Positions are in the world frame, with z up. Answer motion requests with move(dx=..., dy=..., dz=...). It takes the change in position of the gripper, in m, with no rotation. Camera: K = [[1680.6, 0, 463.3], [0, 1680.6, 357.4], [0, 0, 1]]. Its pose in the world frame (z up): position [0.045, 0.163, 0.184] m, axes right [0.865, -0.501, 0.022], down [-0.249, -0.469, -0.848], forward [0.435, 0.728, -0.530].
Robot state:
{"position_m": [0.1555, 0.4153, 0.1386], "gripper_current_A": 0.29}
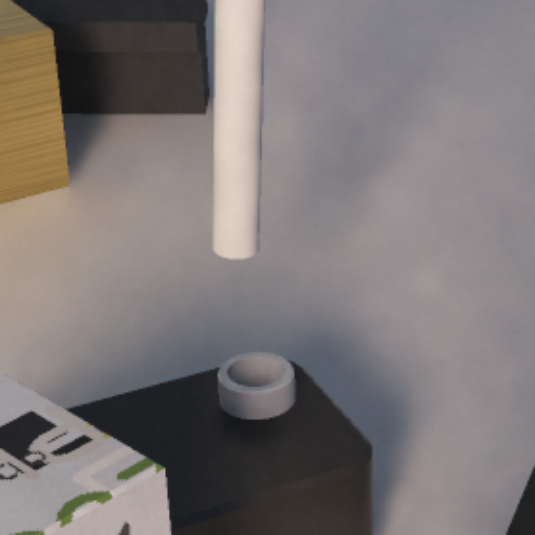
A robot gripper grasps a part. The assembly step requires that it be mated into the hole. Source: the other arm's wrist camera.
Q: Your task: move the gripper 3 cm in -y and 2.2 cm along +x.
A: move(dx=0.0220, dy=-0.0300, dz=0.0000)
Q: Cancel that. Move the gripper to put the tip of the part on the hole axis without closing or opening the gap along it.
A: move(dx=-0.0096, dy=-0.0298, dz=0.0000)
